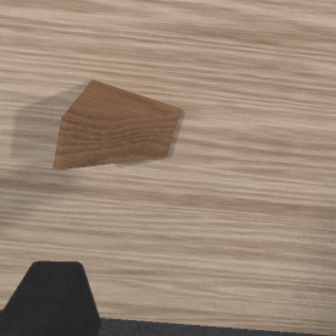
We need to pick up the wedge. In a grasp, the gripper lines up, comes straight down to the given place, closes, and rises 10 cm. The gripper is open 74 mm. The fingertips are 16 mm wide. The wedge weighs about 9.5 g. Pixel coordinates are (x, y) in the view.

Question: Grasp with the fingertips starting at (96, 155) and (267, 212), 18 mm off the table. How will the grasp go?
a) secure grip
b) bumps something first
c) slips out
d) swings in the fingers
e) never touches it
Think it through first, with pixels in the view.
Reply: Way in: a finger hits the wedge at (63, 168).
Answer: b
